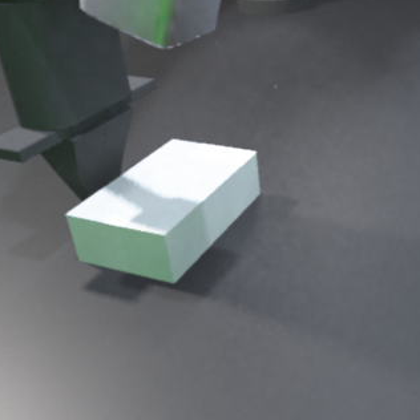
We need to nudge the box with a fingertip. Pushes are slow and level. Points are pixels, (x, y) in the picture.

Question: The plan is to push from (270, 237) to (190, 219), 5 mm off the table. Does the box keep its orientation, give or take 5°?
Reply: Yes.
